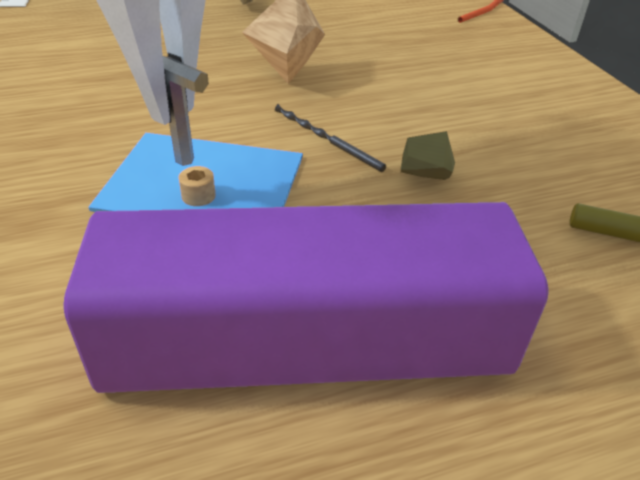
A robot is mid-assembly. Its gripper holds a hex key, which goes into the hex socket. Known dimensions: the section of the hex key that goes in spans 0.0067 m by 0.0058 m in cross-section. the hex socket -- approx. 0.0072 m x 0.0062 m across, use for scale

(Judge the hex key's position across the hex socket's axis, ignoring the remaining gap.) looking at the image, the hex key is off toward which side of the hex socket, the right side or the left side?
the left side
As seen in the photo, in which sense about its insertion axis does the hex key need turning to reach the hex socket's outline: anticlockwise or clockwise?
anticlockwise
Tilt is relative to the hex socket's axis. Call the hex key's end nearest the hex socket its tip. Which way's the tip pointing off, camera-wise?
Away from the camera.
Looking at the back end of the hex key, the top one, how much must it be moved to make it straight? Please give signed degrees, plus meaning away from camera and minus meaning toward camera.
+4.2°
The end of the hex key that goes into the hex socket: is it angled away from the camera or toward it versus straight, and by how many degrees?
Away from the camera, 4.2°
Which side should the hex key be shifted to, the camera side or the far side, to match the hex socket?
The camera side, 1.1 mm.
